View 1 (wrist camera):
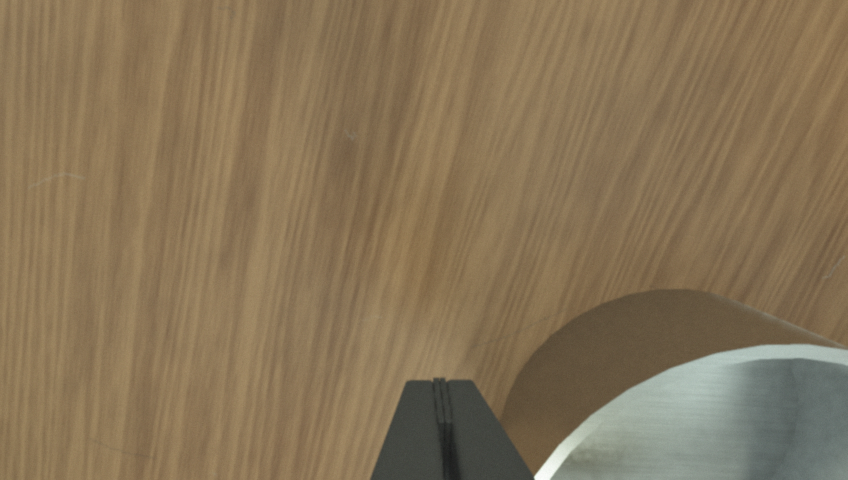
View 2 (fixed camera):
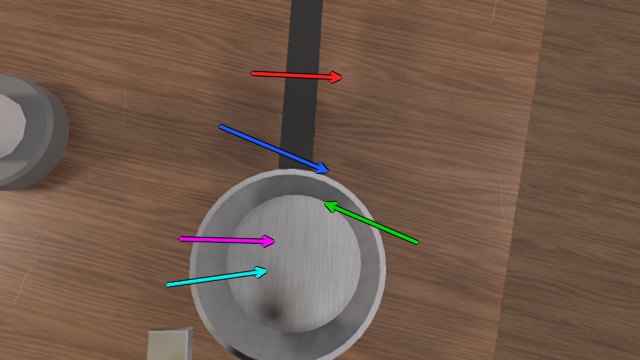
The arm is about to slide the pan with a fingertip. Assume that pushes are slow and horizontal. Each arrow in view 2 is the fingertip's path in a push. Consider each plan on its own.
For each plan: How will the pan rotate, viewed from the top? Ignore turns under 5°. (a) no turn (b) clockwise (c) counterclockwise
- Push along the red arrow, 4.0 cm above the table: b
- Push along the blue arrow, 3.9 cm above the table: b
